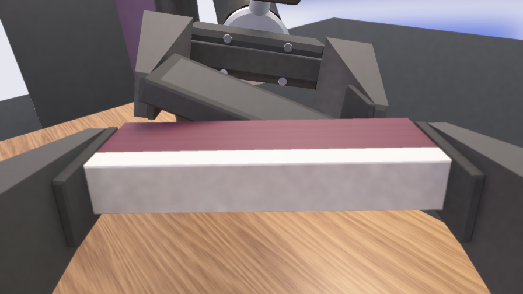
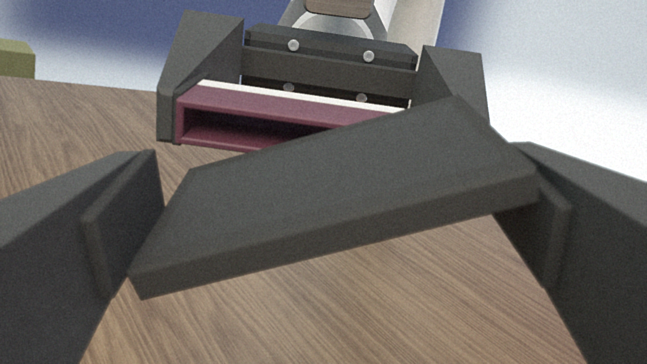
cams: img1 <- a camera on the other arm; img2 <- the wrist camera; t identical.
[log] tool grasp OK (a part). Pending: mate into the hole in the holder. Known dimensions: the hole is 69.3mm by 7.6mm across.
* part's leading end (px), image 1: [264, 137]
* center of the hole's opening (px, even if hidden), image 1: [265, 140]
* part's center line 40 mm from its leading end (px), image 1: [259, 100]
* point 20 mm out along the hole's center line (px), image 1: [265, 115]
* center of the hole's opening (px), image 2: [321, 142]
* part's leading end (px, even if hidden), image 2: [323, 143]
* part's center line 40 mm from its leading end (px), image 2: [325, 221]
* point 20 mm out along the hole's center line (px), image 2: [319, 171]
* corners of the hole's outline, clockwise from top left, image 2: [183, 108], [462, 148], [455, 176], [182, 137]
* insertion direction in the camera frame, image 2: [0.03, -0.38, 0.93]
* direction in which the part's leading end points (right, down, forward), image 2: [0.00, -0.41, 0.91]
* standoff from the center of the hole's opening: 1.0 mm
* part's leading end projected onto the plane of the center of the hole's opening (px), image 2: [323, 142]
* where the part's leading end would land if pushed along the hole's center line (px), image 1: [264, 139]
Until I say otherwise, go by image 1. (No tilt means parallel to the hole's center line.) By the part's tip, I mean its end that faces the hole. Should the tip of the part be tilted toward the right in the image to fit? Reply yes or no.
no
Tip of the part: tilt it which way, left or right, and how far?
2° to the left
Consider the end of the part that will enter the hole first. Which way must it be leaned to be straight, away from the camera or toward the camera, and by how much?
Away from the camera, 2°
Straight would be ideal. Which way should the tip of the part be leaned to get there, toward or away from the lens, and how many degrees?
Away from the lens, 2°
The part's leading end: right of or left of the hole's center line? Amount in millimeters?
left, 0.4 mm
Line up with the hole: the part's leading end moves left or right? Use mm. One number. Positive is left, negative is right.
-0.4
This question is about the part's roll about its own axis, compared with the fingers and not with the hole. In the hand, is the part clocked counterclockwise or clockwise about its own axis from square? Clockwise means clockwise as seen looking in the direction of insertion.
counterclockwise
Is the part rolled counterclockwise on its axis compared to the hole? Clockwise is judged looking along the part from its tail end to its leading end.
yes
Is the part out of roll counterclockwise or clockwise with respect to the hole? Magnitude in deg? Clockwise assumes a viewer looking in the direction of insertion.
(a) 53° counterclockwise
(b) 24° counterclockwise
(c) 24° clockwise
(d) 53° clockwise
b
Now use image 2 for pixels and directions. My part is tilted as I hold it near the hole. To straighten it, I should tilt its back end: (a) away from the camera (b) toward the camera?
b
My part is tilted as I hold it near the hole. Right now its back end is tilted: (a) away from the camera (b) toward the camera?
a
